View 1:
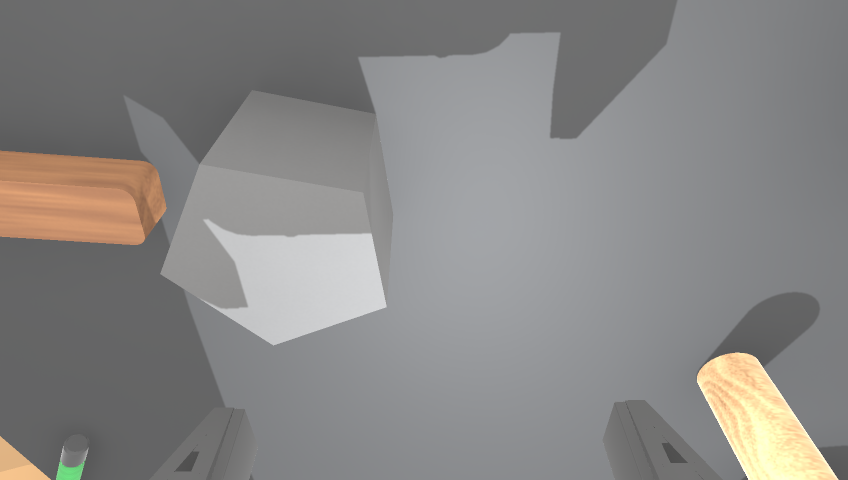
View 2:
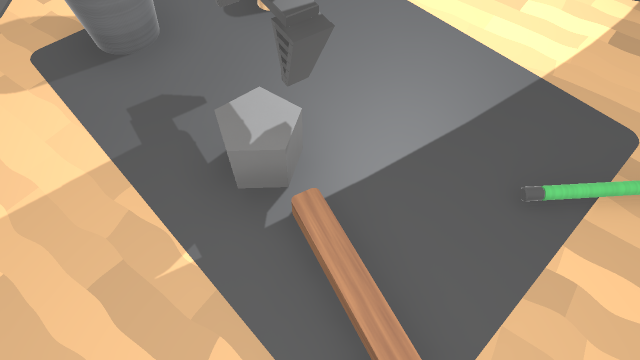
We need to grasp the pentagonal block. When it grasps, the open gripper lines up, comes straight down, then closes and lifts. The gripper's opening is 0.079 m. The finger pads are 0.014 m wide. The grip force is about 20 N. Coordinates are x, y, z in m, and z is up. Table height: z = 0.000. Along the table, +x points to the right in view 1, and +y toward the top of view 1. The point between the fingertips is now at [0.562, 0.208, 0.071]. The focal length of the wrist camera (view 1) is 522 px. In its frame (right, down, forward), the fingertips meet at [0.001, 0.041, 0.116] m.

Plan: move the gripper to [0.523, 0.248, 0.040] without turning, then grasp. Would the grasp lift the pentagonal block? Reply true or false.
true

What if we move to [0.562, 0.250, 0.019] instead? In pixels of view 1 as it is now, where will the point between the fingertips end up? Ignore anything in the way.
[427, 147]

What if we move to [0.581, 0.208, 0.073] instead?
[517, 432]

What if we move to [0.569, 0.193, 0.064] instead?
[457, 435]

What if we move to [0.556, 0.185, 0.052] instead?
[405, 413]
